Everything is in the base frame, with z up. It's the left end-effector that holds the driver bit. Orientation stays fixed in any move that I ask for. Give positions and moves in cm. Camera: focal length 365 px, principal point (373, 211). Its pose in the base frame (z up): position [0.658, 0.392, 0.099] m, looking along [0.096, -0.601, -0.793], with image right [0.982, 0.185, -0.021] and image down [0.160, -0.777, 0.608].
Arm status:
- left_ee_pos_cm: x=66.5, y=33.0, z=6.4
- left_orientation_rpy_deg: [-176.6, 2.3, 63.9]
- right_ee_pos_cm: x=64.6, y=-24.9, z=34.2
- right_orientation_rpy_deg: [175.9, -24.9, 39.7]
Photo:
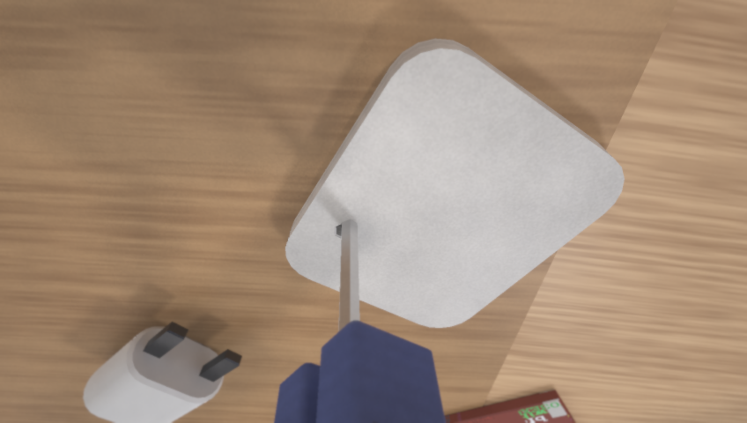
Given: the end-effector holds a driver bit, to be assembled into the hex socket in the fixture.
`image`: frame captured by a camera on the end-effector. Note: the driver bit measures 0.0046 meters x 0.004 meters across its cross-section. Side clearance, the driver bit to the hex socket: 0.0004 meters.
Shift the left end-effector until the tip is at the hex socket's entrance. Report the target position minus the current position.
x=-0.1, y=-0.3, z=0.0
